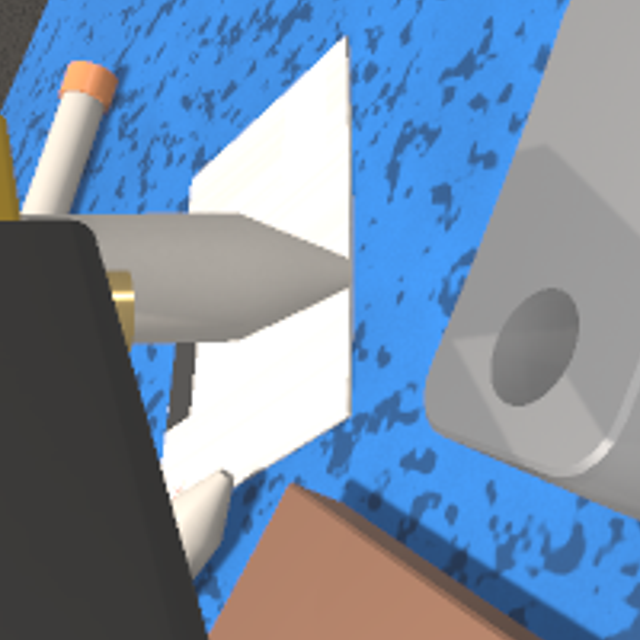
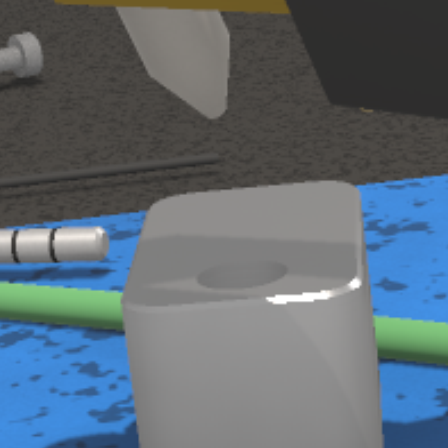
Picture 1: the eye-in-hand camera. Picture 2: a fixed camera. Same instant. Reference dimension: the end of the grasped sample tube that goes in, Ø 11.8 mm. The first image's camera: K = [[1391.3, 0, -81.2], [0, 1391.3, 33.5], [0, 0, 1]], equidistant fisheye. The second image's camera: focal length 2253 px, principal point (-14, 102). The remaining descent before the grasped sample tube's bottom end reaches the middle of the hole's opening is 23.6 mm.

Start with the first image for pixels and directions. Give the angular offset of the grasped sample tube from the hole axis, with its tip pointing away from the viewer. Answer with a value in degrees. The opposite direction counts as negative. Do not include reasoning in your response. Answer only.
-10
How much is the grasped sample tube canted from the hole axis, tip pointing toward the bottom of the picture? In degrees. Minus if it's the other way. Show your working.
Tip at (347, 273)
10 mm back along its center line: (243, 276)
If it were straight, that would be at (261, 230)
The difference has a component of 49.7 px toward the bottom of the picture
At about 11.08 px/mm, that's 49.7 / 11.08 = 4.5 mm
Its rear end leans asin(4.5 / 10) = 27° that way, so its tip points toward the top of the picture
Final answer: -27
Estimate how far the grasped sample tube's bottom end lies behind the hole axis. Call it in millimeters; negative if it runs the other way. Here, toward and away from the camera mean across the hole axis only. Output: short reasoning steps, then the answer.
The first image: tip at (347, 273), hole at (533, 346)
The second image: tip at (215, 110), hole at (241, 274)
Let g be the gap along the axis, d the offset away from the first image's camera, and s the offset downward in the first image
s ≈ 1.7 mm
In the first image it looks 18.8 mm out along the axis: 0.78 g + 0.62 d = 18.8
In the second image it looks -0.9 mm across the axis (right is positive): -0.98 d - 0.21 s = -0.9
Solving: g = 23.7 mm, d = 0.6 mm
Final answer: 0.6
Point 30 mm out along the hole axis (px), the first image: (303, 231)
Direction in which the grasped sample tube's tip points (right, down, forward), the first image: [1.00, 0.00, 0.00]
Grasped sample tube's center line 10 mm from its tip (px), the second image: (189, 55)
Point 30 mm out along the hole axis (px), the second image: (216, 61)
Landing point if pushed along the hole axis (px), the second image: (235, 278)
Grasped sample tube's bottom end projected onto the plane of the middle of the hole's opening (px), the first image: (523, 360)
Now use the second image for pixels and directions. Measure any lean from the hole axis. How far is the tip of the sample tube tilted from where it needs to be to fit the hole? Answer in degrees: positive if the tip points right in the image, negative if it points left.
+15°
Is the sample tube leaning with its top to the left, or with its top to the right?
Top to the left
